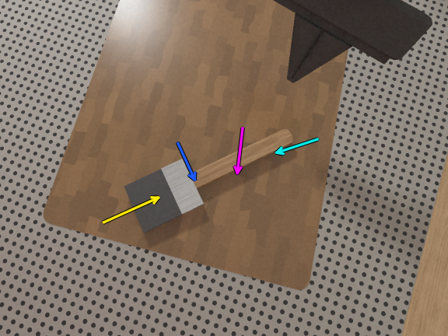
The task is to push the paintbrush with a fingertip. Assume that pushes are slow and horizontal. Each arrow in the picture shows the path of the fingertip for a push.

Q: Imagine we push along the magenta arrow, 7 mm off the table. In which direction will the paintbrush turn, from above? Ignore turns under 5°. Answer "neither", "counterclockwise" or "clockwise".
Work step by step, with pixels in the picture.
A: The push goes from (242, 128) to (237, 173).
In the picture, it goes mostly down.
The center of mass is at (194, 180).
The push's line passes right of the center of mass.
Pushing down, right of the center of mass, turns it clockwise.
Answer: clockwise
